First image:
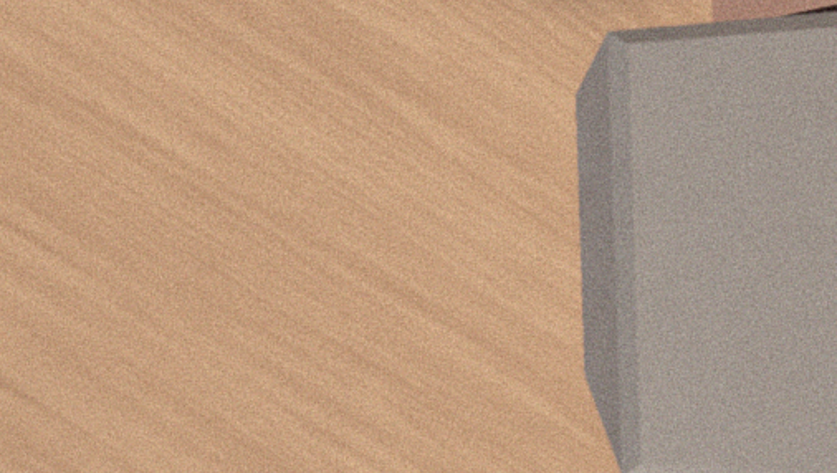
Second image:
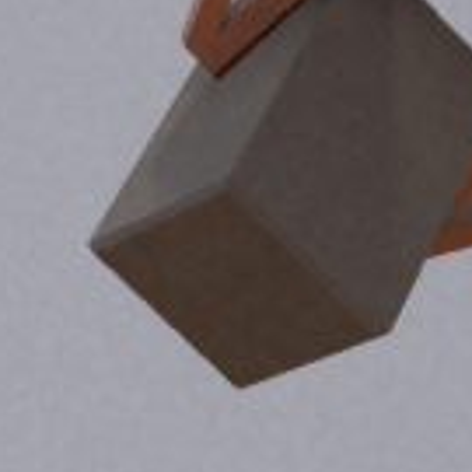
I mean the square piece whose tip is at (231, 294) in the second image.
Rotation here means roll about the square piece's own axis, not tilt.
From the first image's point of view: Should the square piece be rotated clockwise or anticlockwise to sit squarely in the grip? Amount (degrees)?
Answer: Clockwise, 2°
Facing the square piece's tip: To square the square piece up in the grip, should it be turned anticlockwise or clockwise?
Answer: Anticlockwise
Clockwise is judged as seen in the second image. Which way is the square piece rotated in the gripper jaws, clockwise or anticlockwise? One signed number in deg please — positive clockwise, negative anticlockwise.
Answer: +2
